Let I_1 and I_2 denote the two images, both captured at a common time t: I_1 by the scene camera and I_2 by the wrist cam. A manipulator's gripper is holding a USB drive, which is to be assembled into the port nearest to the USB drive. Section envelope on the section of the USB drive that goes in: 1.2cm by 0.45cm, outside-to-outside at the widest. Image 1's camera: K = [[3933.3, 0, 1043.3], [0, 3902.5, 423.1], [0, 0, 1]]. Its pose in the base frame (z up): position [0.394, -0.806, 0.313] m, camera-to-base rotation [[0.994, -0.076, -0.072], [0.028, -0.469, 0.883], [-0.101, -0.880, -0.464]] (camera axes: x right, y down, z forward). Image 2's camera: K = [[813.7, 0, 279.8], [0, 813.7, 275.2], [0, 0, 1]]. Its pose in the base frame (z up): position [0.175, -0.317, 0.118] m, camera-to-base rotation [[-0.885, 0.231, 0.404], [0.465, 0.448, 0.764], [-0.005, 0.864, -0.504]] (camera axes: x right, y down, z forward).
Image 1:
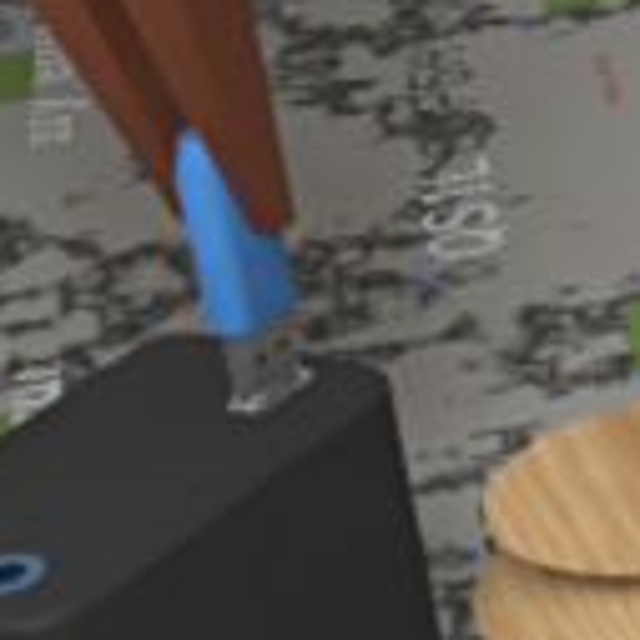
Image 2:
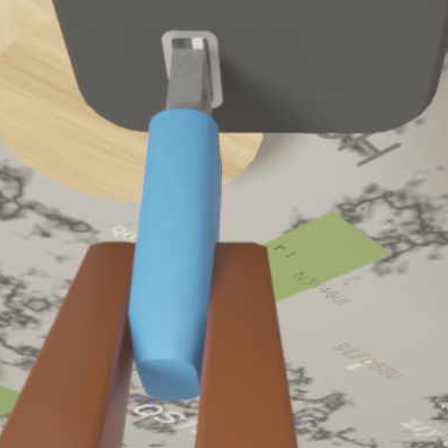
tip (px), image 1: (268, 381)
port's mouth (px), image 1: (270, 389)
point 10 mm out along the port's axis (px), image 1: (258, 335)
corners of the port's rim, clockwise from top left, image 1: (233, 404), (282, 370), (306, 375), (257, 409)
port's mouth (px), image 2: (193, 71)
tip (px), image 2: (192, 79)
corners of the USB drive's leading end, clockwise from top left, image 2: (171, 47), (205, 47), (212, 108), (181, 108)
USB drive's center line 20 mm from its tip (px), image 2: (183, 197)
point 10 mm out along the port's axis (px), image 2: (189, 126)
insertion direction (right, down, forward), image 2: [0.00, -0.86, 0.50]
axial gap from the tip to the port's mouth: 1.5 mm
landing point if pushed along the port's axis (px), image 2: (193, 71)
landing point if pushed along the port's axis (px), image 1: (270, 389)
